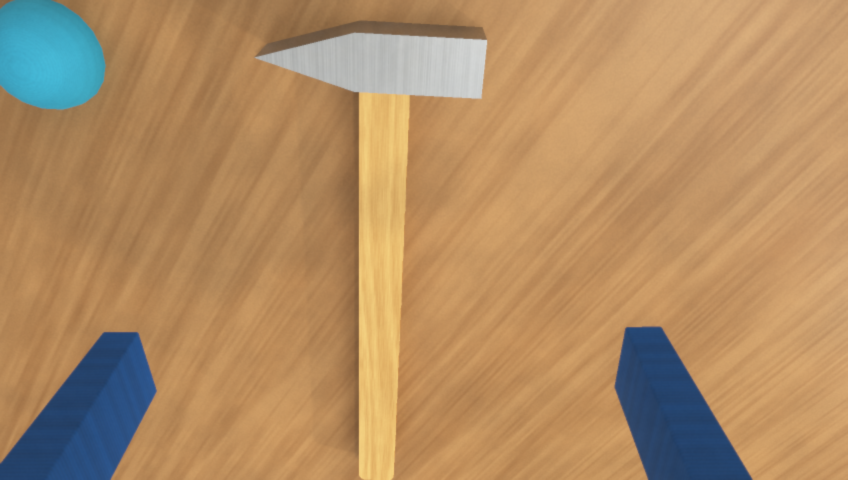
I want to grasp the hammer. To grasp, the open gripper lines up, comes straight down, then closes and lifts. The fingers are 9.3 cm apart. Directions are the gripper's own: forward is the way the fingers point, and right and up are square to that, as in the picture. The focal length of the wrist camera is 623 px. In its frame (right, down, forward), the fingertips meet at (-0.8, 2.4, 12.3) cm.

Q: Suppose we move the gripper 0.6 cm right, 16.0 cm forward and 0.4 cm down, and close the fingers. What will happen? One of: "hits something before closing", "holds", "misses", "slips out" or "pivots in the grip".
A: holds

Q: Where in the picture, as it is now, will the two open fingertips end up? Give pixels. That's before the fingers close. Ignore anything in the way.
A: (310, 112) and (531, 109)

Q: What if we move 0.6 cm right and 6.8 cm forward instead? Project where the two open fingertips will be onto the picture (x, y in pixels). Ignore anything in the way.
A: (257, 205) and (577, 201)
